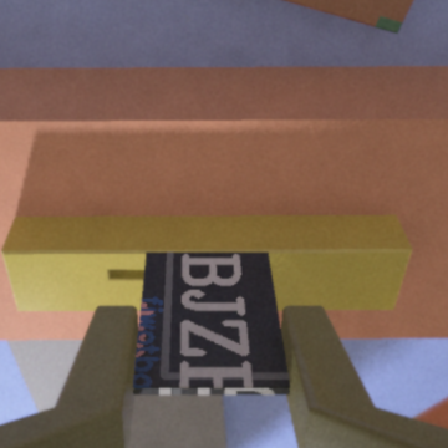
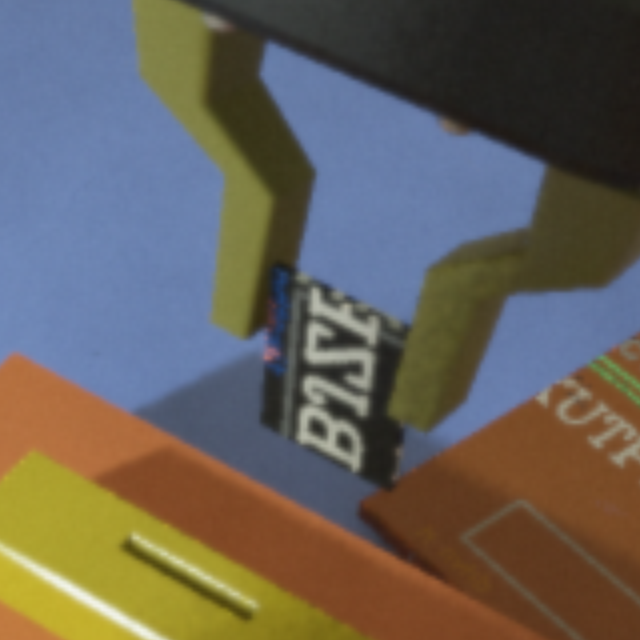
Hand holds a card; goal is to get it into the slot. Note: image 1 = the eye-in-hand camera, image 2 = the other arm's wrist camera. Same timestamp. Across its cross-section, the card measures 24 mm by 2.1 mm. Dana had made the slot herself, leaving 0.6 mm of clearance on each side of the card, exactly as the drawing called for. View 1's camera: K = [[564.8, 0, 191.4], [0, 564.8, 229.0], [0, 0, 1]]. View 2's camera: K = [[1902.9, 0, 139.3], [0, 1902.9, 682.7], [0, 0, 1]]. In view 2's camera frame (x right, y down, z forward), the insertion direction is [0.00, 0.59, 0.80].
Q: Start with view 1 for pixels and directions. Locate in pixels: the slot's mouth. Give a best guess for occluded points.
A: (160, 274)

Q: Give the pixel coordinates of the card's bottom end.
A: (207, 255)

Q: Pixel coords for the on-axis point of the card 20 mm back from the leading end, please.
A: (209, 332)

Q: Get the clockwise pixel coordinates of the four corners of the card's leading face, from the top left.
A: (146, 251), (268, 251), (267, 259), (146, 259)

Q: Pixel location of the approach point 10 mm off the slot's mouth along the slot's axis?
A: (158, 304)

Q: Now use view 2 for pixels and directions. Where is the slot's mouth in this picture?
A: (188, 577)

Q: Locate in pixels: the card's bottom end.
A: (327, 455)

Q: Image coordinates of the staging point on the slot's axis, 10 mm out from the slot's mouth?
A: (189, 535)

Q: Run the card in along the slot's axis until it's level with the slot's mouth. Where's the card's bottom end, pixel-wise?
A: (319, 528)

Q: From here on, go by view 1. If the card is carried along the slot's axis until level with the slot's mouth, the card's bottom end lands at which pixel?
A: (205, 204)

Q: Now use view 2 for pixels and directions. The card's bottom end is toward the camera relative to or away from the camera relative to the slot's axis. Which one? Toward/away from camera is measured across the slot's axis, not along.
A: away
